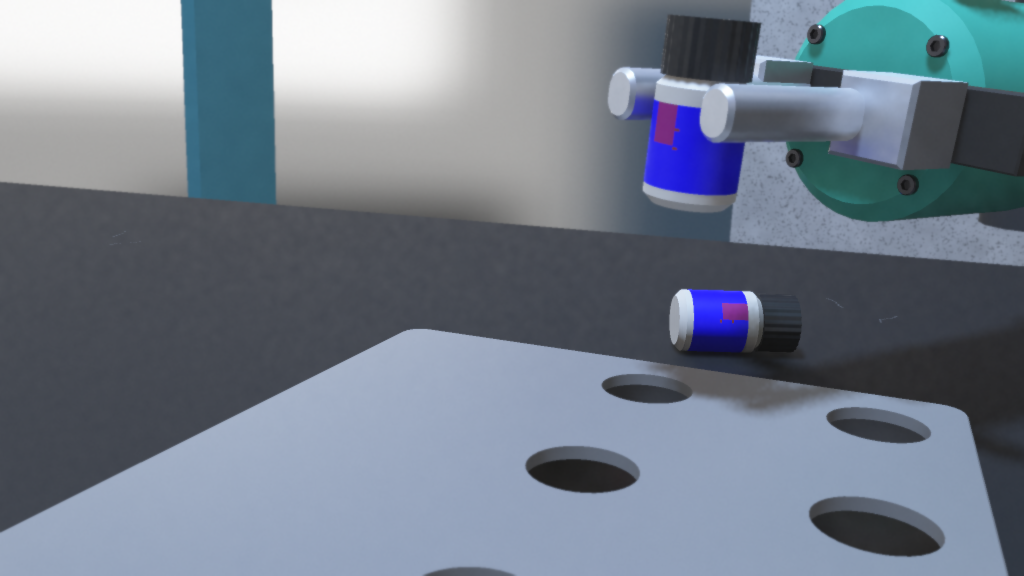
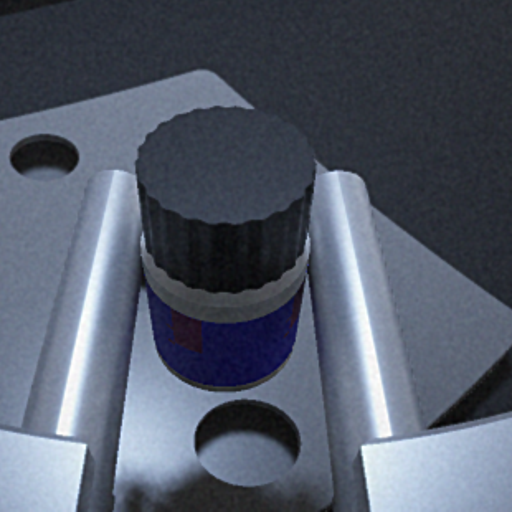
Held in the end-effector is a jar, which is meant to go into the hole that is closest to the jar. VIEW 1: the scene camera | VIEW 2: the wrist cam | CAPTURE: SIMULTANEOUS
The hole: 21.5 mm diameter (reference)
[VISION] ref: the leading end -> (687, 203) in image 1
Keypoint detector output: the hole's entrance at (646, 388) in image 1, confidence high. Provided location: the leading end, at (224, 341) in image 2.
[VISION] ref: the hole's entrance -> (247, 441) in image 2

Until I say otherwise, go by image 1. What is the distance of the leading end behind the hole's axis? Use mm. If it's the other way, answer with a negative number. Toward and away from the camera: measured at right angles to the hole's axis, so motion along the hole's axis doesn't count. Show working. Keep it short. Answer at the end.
Image 1: leading end at (687, 203), hole at (646, 388)
Image 2: leading end at (224, 341), hole at (247, 441)
Let g be the gap along the axis, d the offset away from image 1's camera, and s the offset to the right in image 1
s ≈ 6.0 mm
In image 1 it looks 40.9 mm out along the axis: 0.95 g + 0.32 d = 40.9
In image 2 it looks -8.4 mm across the axis (right is positive): 0.91 d - 0.41 s = -8.4
Solving: g = 45.3 mm, d = -6.5 mm
=> -6.5
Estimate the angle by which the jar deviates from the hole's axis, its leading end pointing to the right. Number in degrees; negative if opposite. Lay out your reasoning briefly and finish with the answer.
Leading end at (687, 203)
30 mm back along its center line: (707, 64)
If it were straight, that would be at (698, 63)
The difference has a component of 8.6 px to the right
At about 4.82 px/mm, that's 8.6 / 4.82 = 1.8 mm
Its top leans asin(1.8 / 30) = 3° that way, so its leading end points to the left
=> -3
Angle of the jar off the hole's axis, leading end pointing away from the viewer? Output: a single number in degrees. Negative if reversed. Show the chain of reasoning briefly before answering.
If it were straight, the jar would be seen about 83° from end-on
It's seen about 79° from end-on
Its top leans 83 - 79 = 4° toward the viewer, so its leading end points away from the viewer
=> 4
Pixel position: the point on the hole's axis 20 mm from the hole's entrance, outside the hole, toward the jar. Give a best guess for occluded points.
(652, 306)
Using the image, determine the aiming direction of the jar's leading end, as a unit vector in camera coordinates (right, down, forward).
[-0.08, 0.95, 0.30]
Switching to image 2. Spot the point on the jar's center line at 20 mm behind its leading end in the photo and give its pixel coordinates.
(225, 265)
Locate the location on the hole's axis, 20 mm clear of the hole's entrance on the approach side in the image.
(261, 406)
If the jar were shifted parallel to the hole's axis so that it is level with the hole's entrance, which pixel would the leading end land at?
(203, 439)
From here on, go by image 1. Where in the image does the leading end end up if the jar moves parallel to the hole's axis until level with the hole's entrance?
(671, 399)
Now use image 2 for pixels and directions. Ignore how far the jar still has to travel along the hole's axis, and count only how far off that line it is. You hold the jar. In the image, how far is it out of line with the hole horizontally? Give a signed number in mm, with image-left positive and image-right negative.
+8.6 mm
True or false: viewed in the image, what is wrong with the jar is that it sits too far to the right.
False
